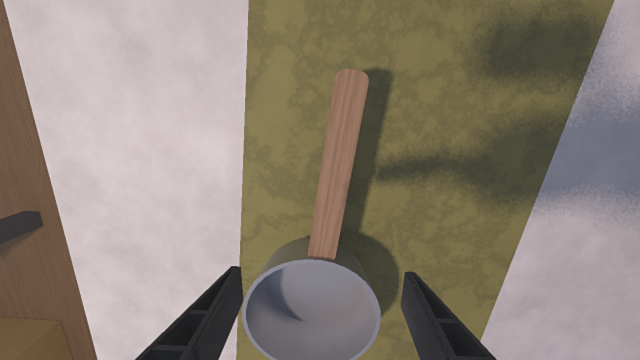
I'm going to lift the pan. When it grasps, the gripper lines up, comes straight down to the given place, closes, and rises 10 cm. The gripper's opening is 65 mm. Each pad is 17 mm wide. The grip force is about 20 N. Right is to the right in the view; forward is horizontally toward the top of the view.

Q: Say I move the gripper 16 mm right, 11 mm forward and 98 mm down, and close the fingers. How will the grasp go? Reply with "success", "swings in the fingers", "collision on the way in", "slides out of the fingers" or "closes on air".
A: swings in the fingers
